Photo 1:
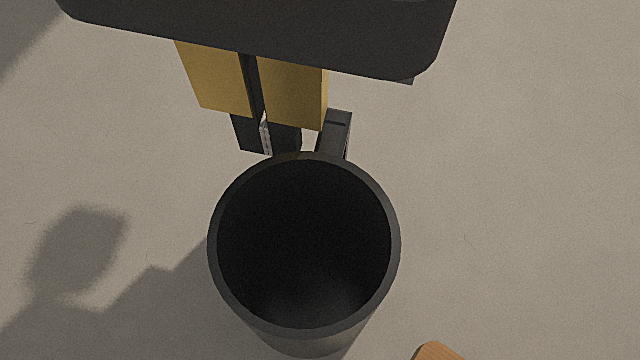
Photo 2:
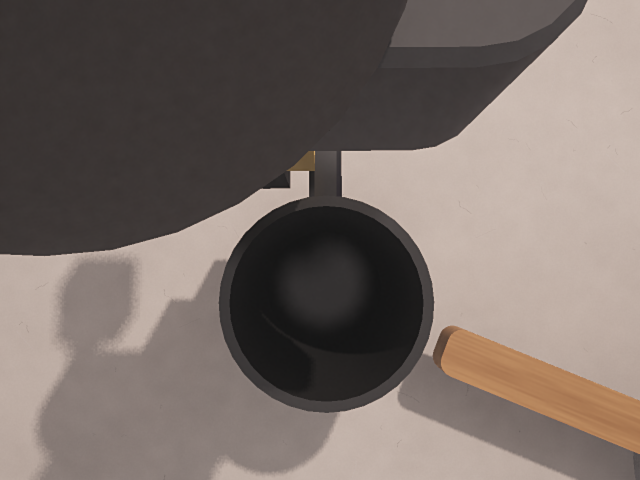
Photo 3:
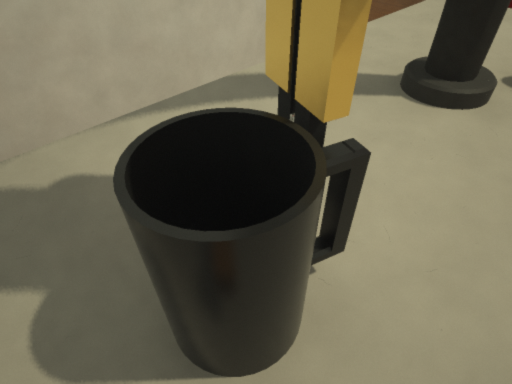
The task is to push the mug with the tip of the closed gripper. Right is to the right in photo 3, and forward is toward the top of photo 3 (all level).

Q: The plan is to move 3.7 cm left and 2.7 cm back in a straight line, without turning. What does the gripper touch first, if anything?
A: The mug
